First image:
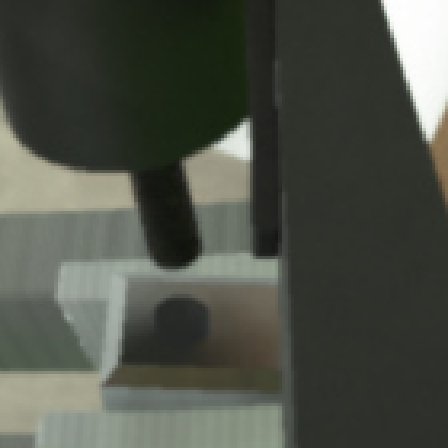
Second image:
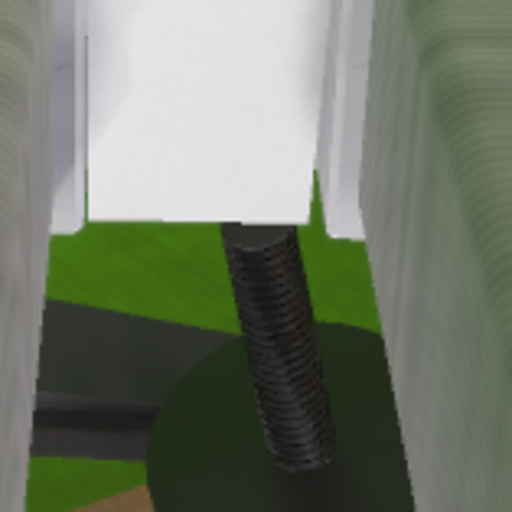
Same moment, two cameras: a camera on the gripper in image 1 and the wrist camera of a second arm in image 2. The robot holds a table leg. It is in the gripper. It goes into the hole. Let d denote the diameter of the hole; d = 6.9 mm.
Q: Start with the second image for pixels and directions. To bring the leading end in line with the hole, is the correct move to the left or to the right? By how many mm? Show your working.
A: Leading end at [256, 219], hole at [198, 147]
Gap along the axis ≈ 7.2 mm
Pushed straight in, it lands at [261, 154]
Its miss has a component of 63.0 px to the right
Scale that way ≈ 13.41 px/mm
Offset = 63.0 / 13.41 = 4.7 mm
Answer: left, 4.7 mm

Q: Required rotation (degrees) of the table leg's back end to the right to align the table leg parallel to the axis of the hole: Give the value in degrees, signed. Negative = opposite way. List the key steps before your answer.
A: Leading end at [256, 219]
30 mm back along its center line: [313, 497]
If it were straight, that would be at [238, 449]
The difference has a component of 75.4 px to the right
At about 11.71 px/mm, that's 75.4 / 11.71 = 6.4 mm
Its back end leans asin(6.4 / 30) = 12° that way, so its leading end points to the left
Answer: -12

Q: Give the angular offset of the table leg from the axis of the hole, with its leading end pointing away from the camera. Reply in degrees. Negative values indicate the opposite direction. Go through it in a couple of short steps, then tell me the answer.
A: Leading end at [256, 219]
30 mm back along its center line: [313, 497]
If it were straight, that would be at [238, 449]
The difference has a component of 46.8 px nearer to the camera
At about 11.13 px/mm, that's 46.8 / 11.13 = 4.2 mm
Its back end leans asin(4.2 / 30) = 8° that way, so its leading end points further from the camera
Answer: +8
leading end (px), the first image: [176, 252]
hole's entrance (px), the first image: [180, 321]
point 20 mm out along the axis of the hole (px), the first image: [177, 223]
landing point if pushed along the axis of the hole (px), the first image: [178, 286]
